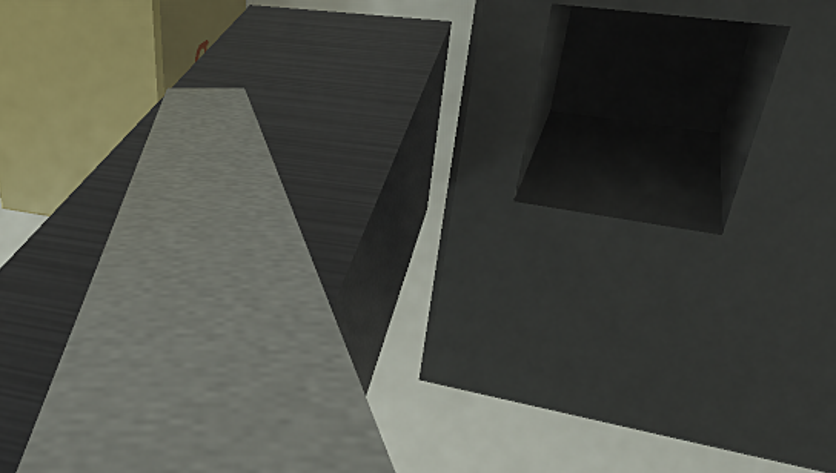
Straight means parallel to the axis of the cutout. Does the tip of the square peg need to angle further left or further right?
Further right
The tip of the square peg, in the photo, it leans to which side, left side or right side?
left
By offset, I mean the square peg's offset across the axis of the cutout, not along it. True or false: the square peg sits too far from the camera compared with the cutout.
True
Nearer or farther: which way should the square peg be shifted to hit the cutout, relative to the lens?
Nearer
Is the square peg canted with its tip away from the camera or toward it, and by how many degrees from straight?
Tip toward the camera, 2°
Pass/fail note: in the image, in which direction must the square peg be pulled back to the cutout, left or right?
Right
